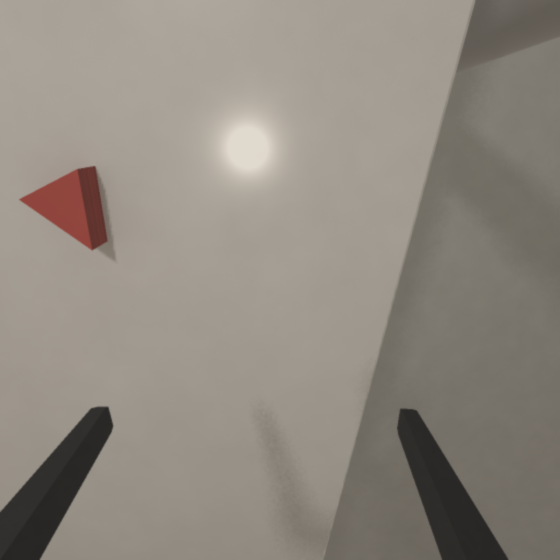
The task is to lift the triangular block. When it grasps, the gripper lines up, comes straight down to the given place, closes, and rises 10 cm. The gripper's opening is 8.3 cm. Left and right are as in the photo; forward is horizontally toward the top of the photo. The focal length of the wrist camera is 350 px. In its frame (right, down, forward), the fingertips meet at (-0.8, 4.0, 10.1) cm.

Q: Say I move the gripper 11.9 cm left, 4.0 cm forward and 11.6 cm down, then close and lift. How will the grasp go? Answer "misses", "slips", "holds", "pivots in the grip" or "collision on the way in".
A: holds

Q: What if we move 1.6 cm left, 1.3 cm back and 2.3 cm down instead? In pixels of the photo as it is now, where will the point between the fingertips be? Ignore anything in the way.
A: (216, 396)

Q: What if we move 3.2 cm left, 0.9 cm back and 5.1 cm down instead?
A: (191, 343)

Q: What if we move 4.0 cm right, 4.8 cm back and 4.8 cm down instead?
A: (352, 420)

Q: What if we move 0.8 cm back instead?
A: (254, 439)
